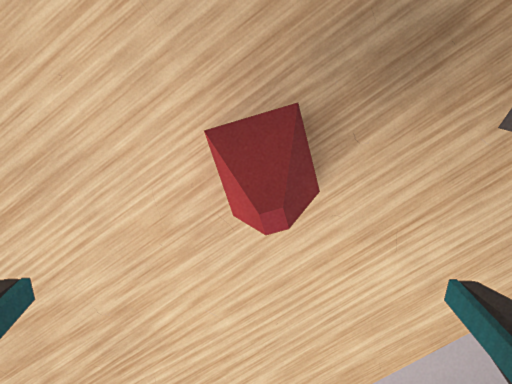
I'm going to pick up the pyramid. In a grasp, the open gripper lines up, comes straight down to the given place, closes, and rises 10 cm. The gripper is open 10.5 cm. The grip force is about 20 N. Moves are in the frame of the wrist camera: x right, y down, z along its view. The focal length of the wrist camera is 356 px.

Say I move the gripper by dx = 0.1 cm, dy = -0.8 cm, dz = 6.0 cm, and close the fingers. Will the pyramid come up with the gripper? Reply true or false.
false
